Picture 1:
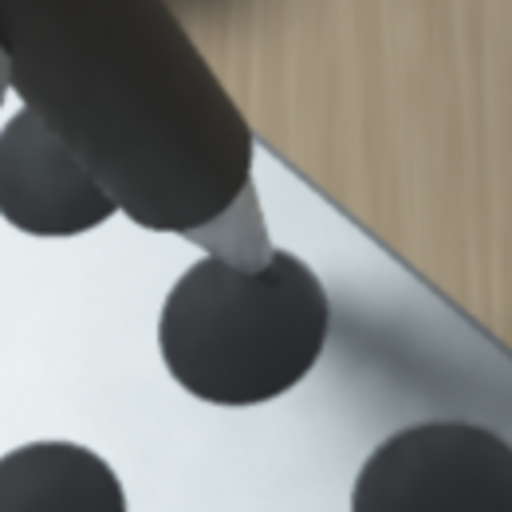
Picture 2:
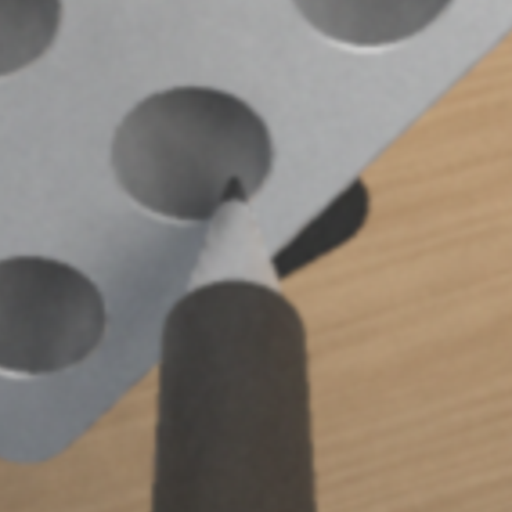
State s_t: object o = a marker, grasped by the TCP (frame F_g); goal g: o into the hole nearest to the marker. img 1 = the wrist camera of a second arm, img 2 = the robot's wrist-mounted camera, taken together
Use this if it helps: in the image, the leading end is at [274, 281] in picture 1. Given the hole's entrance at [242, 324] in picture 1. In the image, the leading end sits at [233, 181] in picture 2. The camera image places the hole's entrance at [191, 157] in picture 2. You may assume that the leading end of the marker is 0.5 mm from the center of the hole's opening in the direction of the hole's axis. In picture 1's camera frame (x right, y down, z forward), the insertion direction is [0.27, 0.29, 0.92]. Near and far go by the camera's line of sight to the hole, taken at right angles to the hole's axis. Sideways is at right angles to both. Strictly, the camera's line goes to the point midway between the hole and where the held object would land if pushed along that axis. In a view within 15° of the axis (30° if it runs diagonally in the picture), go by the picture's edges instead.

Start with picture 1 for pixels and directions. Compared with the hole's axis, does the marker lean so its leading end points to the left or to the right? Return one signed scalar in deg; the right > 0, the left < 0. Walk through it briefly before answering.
Leading end at [274, 281]
50 mm back along its center line: [116, 80]
If it were straight, that would be at [154, 61]
The difference has a component of 42.9 px to the left
At about 11.14 px/mm, that's 42.9 / 11.14 = 3.9 mm
Its rear end leans asin(3.9 / 50) = 4° that way, so its leading end points to the right
Final answer: 4

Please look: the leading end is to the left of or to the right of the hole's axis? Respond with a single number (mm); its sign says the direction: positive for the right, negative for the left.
5.5

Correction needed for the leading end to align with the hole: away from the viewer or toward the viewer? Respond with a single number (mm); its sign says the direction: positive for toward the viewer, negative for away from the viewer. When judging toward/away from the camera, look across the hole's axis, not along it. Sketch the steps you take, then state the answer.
Picture 1: leading end at [274, 281], hole at [242, 324]
Picture 2: leading end at [233, 181], hole at [191, 157]
Let g be the gap along the axis, d the offset away from picture 1's camera, and s the offset to the right in picture 1
s ≈ 5.5 mm
In picture 1 it looks 2.3 mm out along the axis: 0.44 g + 0.9 d - 0.02 s = 2.3
In picture 2 it looks 3.1 mm out along the axis: 0.55 g - 0.45 d + 0.7 s = 3.1
Solving: g = 0.6 mm, d = 2.4 mm
Final answer: 2.4
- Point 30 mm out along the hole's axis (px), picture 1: [173, 210]
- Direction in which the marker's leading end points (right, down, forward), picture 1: [0.34, 0.26, 0.90]
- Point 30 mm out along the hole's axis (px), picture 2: [195, 315]
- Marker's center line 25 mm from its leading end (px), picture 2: [233, 299]
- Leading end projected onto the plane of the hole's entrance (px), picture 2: [233, 179]
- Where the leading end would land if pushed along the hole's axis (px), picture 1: [275, 282]

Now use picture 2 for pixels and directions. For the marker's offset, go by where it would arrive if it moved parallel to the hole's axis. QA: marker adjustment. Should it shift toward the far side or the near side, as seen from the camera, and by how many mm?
Near side, 3.5 mm

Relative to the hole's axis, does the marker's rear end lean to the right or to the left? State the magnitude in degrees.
2° left
